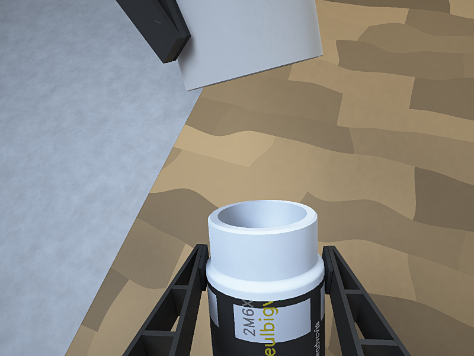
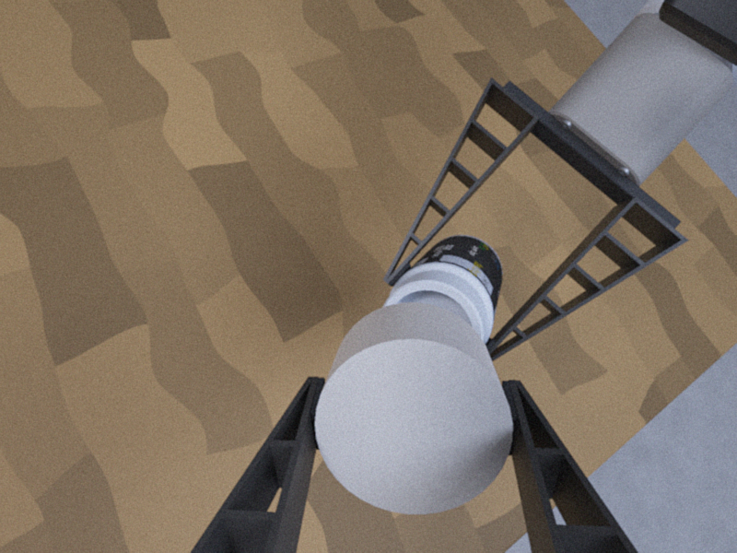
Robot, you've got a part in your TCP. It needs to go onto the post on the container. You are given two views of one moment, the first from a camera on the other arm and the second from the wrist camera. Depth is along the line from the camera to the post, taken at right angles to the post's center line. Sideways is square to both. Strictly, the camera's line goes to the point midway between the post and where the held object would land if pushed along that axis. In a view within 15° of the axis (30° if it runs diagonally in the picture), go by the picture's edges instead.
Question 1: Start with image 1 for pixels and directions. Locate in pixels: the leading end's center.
(252,74)

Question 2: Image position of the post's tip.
(261,212)

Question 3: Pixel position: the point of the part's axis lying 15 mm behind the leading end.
(243,32)

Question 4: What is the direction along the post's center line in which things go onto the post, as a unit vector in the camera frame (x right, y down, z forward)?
[0.06, 0.98, 0.18]

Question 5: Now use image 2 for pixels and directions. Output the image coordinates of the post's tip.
(428,331)

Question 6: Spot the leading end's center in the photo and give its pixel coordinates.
(412,377)

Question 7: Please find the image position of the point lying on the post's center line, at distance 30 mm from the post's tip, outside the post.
(413,358)

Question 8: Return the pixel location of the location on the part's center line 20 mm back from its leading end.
(412,408)

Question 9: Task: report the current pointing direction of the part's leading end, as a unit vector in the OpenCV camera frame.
[0.09, -0.24, 0.97]

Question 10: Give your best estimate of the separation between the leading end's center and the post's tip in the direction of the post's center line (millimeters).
58.0

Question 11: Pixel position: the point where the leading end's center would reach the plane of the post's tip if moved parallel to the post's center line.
(441,320)

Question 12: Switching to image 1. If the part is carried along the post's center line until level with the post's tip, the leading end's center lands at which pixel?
(259,218)

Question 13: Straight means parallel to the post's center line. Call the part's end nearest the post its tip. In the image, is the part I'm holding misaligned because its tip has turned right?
Yes

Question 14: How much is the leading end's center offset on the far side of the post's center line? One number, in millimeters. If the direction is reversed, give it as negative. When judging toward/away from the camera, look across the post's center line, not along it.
-8.2

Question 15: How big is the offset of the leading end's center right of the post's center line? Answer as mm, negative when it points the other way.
-0.9

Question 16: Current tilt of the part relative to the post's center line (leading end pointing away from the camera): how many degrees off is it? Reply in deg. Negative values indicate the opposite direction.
8

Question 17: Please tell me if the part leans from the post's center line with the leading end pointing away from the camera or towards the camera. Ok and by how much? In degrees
8° away
